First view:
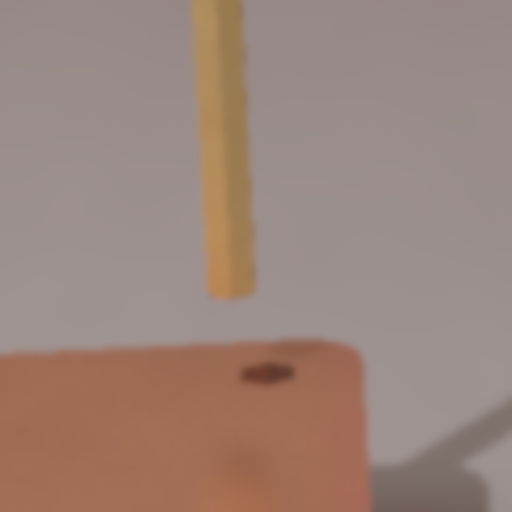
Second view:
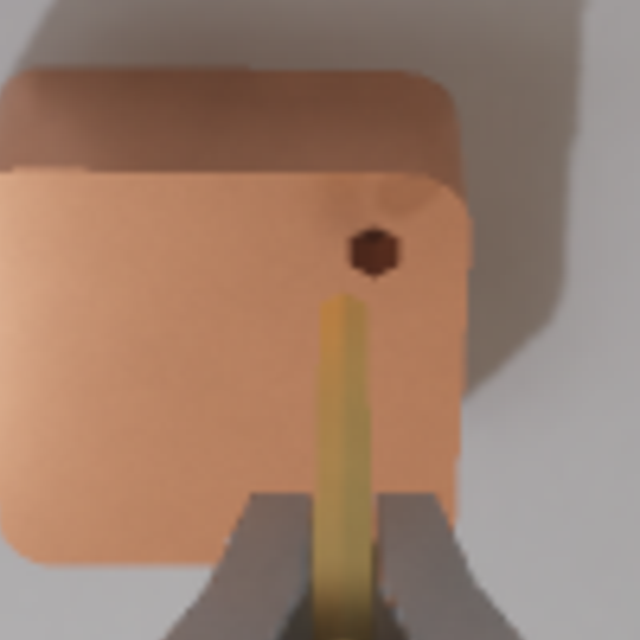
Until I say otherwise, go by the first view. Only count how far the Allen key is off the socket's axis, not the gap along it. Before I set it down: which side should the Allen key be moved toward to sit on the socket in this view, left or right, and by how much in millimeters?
Right, 3.1 millimeters

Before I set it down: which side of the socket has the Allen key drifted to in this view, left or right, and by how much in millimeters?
Left, 3.1 millimeters

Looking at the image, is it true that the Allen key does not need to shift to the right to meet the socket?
No
